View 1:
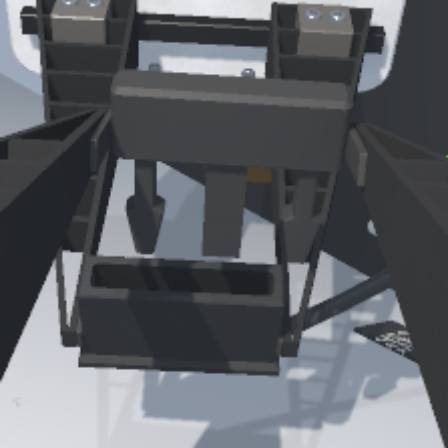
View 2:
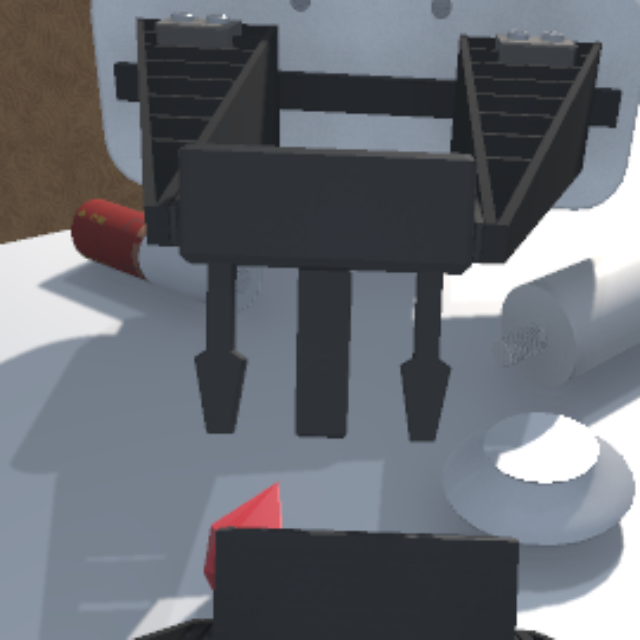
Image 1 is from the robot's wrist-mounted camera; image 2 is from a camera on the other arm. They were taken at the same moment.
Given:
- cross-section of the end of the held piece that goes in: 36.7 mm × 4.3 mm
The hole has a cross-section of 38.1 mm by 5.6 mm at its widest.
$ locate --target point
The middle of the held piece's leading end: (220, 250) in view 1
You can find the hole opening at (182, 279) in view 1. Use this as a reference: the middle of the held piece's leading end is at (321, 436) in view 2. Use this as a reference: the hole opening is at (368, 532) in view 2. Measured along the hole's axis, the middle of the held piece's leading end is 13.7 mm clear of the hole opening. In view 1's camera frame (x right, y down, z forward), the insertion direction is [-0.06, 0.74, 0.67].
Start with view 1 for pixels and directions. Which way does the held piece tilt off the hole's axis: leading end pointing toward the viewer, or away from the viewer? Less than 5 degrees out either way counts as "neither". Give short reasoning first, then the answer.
If it were straight, the held piece would be seen about 33° from end-on
It's seen about 43° from end-on
Its back end leans 43 - 33 = 10° away from the viewer, so its leading end points toward the viewer
Answer: Toward

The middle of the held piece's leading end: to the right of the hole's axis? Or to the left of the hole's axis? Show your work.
Leading end at (220, 250), hole at (182, 279)
Gap along the axis ≈ 13.7 mm
Pushed straight in, it lands at (217, 287)
Its miss has a component of 35.3 px to the right
Scale that way ≈ 4.82 px/mm
Offset = 35.3 / 4.82 = 7.3 mm
Answer: Right

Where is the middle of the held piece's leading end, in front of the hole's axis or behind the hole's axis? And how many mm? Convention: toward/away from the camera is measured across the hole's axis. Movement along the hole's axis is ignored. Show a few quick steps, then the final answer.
View 1: leading end at (220, 250), hole at (182, 279)
View 2: leading end at (321, 436), hole at (368, 532)
Let g be the gap along the axis, d the offset away from view 1's camera, and s the offset to the right in view 1
s ≈ 7.3 mm
In view 1 it looks 5.5 mm out along the axis: 0.51 g + 0.86 d - 0.04 s = 5.5
In view 2 it looks 13.7 mm out along the axis: 1.0 g - 0.02 d = 13.7
Solving: g = 13.7 mm, d = -1.4 mm
Answer: In front, 1.4 mm

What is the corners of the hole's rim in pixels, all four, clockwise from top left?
(93, 262), (273, 271), (274, 296), (89, 287)

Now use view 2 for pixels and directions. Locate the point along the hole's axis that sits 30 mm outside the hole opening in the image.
(375, 324)

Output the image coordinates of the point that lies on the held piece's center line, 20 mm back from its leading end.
(325, 295)

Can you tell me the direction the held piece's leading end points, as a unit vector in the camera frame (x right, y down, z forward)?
[-0.04, 0.98, 0.19]

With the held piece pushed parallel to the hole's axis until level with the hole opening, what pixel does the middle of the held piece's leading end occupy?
(317, 530)
